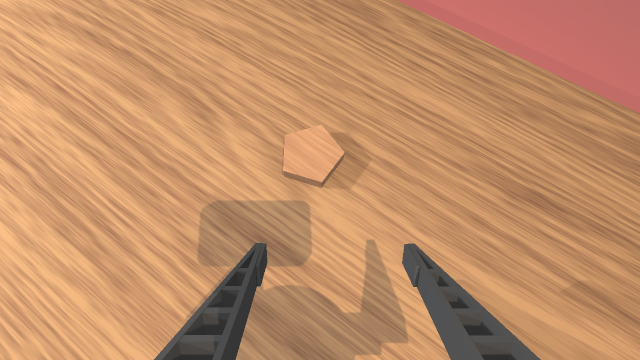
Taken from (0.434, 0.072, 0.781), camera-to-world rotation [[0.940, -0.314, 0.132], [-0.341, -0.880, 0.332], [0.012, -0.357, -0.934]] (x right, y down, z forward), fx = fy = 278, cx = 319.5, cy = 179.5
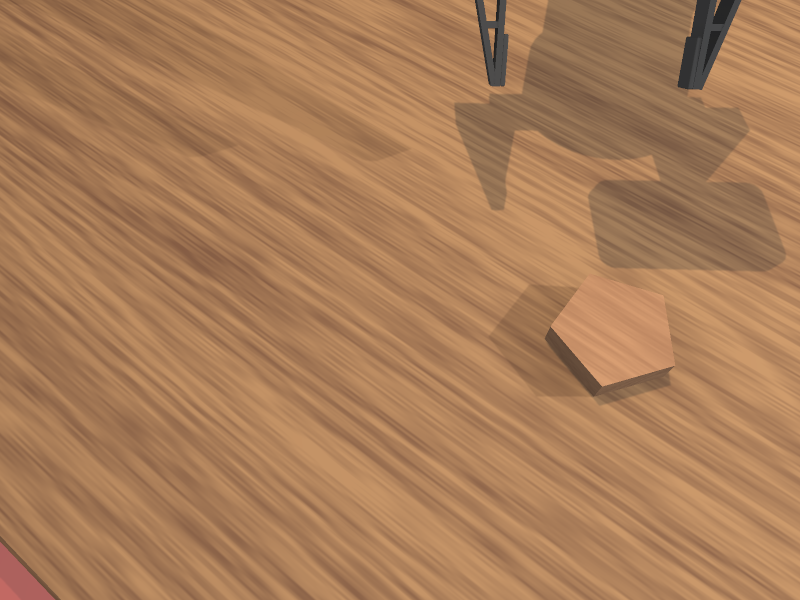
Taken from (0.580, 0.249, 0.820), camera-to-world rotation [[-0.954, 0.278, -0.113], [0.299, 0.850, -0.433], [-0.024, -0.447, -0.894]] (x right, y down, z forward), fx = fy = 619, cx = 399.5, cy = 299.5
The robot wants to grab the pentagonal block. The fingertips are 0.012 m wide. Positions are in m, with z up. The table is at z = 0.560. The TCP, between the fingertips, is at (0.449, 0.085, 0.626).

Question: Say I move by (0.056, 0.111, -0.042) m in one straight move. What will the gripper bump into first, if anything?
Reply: Nothing

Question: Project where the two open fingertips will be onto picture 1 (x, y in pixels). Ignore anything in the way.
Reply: (302, 107) and (390, 108)
